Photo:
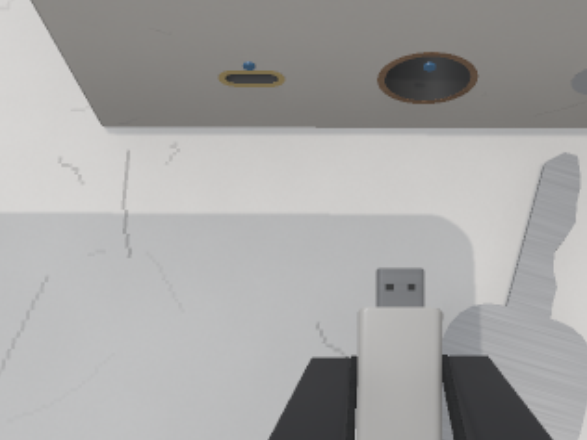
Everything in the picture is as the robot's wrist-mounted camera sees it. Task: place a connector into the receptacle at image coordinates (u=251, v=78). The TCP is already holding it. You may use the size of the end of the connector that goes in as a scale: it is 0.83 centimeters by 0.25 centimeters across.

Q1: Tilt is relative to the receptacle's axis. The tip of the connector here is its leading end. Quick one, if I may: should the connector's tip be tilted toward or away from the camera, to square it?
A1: Away
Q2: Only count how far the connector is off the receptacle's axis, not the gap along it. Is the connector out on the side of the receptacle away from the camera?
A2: Yes
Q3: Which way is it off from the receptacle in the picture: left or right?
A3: Right
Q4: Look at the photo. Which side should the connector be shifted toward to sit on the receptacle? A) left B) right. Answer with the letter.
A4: A
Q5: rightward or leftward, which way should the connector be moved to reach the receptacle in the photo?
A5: leftward
